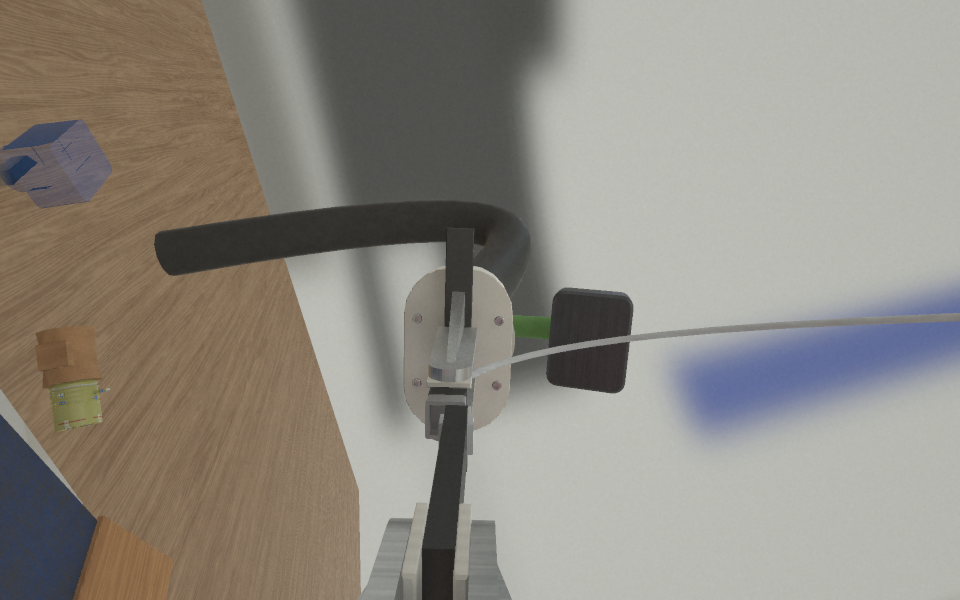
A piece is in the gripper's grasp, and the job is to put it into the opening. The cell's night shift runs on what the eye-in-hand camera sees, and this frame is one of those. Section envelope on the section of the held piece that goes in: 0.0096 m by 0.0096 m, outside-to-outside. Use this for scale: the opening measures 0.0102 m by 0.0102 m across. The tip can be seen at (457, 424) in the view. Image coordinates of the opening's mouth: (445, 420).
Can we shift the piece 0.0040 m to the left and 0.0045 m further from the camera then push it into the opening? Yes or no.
No. Swing the piece's back end 6.0° nearer to the camera, pivoting on its tip. Then make that move, and push it straight in.
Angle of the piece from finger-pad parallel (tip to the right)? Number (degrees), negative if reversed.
0.0
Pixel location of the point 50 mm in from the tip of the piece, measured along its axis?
(441, 559)
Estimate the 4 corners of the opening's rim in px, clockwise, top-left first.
(429, 405), (461, 406), (460, 435), (428, 435)
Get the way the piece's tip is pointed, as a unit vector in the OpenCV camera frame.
[0.00, -0.25, 0.97]
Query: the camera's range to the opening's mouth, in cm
15.0 cm
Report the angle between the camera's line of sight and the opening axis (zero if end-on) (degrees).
23.4°
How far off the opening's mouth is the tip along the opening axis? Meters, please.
0.0119 m
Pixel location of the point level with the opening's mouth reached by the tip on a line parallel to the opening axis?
(459, 409)
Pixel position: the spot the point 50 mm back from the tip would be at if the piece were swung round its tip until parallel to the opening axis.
(445, 535)
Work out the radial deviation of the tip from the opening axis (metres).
0.0060 m
